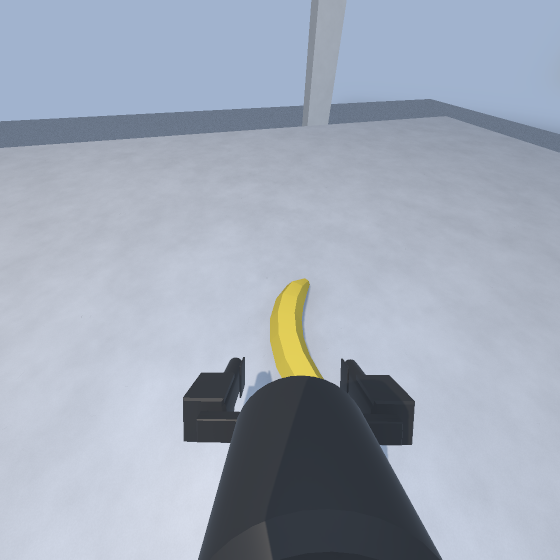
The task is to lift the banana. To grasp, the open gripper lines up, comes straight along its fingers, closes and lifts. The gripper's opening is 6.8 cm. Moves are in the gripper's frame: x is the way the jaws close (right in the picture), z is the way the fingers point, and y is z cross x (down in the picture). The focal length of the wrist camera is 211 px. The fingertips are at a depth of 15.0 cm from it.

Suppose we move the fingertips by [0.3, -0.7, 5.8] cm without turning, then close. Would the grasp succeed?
Yes.
